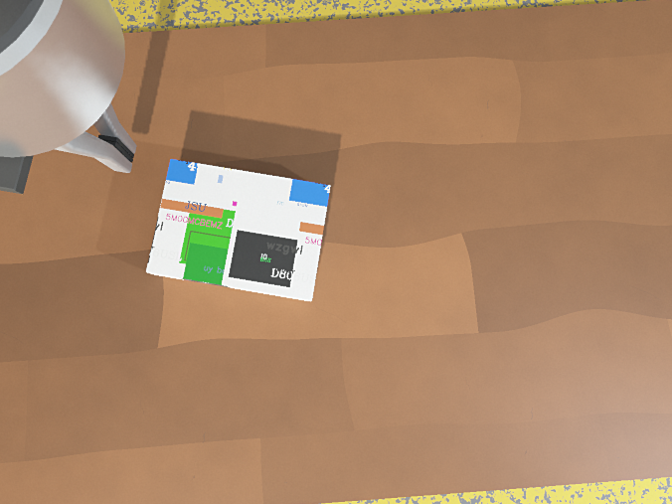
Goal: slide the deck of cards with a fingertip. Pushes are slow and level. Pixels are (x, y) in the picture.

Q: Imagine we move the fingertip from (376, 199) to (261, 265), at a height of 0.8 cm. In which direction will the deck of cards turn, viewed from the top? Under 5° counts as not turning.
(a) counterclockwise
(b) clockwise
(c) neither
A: b
